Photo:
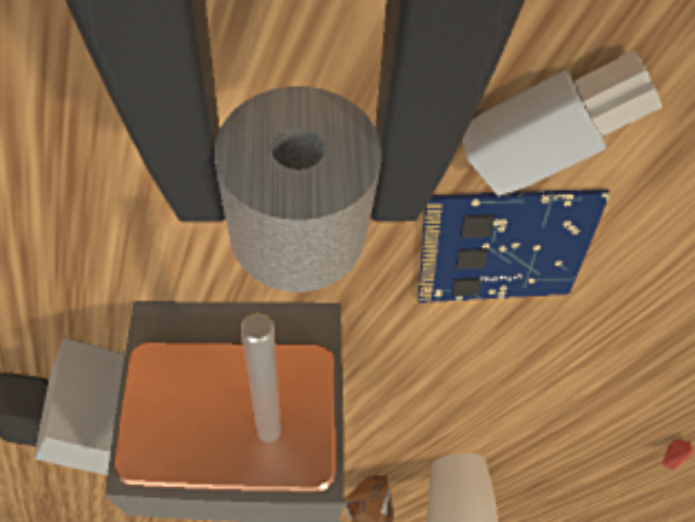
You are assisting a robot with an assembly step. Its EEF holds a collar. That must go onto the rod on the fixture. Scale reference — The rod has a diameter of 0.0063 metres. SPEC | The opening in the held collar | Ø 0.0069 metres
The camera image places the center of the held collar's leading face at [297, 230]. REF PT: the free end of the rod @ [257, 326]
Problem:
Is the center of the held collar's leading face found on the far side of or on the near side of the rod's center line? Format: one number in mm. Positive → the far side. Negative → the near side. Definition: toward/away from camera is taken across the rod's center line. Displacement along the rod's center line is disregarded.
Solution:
2
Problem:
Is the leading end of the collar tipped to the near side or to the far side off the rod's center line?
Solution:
Far side
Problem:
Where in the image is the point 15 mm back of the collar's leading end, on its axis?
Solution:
[297, 177]
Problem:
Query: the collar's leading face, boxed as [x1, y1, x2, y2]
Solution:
[229, 174, 365, 292]
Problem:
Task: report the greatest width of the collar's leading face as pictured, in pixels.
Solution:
136 px
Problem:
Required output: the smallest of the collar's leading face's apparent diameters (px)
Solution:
118 px
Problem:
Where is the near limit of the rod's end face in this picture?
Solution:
[257, 338]
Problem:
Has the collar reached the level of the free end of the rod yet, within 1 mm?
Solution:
No
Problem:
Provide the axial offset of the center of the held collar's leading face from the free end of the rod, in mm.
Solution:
26 mm
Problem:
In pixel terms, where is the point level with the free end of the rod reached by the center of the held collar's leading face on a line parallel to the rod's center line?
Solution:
[297, 314]
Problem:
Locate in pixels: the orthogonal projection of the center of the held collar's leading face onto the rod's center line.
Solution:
[248, 243]
